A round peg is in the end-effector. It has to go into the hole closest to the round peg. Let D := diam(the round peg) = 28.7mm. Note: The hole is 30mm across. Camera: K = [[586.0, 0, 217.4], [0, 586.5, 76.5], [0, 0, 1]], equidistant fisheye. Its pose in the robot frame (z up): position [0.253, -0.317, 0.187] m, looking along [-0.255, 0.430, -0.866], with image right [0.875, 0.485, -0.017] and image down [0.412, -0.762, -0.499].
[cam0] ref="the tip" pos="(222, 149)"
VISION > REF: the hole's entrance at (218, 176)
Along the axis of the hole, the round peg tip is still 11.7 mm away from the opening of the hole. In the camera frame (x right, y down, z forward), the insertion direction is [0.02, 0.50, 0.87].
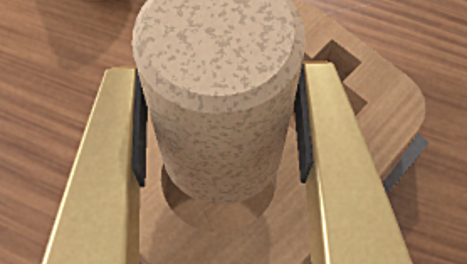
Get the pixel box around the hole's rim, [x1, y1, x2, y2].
[161, 123, 276, 231]
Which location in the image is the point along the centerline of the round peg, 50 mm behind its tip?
(218, 34)
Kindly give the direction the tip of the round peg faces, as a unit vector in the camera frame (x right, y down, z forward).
[0.02, 0.49, 0.87]
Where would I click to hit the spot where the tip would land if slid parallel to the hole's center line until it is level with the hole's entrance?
(222, 167)
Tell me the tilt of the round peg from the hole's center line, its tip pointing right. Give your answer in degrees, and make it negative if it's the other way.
0
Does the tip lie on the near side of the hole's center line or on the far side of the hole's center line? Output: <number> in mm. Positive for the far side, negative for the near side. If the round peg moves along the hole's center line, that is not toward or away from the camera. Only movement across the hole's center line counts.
+2.4
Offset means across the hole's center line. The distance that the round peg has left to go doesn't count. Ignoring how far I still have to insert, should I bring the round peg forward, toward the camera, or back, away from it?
I should bring it forward.
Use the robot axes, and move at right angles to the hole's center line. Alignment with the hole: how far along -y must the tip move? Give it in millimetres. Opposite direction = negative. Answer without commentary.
+2.6
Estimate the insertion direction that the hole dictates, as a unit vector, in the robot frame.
[0.00, 0.00, -1.00]
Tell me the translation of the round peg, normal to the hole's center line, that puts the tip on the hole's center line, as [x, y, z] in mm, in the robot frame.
[0.4, -2.6, 0.0]
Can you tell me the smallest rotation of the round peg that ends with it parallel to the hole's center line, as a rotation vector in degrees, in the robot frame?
[-1, 0, 0]
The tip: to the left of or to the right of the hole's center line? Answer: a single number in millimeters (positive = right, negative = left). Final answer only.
+1.0
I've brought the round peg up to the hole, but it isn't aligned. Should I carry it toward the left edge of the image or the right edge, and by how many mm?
The left edge, 1.0 mm
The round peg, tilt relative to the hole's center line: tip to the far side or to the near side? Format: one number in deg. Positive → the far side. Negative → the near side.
+1
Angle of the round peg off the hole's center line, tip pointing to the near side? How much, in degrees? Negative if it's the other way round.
-1
